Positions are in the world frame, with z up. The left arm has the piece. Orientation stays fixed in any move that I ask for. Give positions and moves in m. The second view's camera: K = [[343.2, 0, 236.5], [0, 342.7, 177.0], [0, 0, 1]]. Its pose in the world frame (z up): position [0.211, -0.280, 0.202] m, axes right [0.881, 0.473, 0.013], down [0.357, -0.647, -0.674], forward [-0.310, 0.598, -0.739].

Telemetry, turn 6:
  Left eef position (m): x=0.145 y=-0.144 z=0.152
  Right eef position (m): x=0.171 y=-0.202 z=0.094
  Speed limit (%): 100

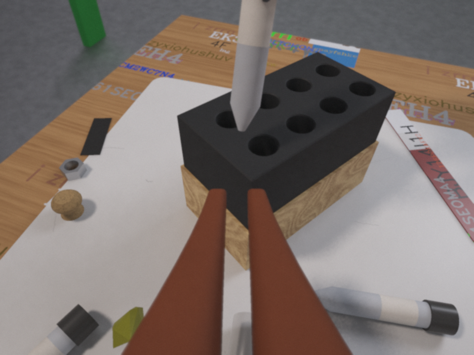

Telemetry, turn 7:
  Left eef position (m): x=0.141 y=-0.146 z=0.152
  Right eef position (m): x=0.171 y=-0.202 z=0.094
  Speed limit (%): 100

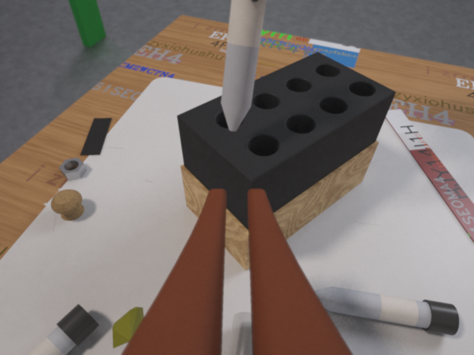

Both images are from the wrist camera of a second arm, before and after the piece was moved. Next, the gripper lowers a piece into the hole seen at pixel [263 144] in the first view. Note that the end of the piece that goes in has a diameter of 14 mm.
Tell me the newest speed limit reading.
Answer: 100%

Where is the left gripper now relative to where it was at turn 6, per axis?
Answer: x=-0.004 y=-0.002 z=0.000
